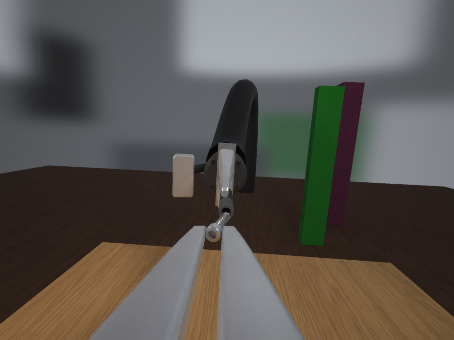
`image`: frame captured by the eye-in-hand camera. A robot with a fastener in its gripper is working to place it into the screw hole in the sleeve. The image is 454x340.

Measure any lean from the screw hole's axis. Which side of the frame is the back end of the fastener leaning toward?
Left

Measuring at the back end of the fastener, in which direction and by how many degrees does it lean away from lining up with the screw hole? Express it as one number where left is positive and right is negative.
+15°

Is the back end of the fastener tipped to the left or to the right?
left
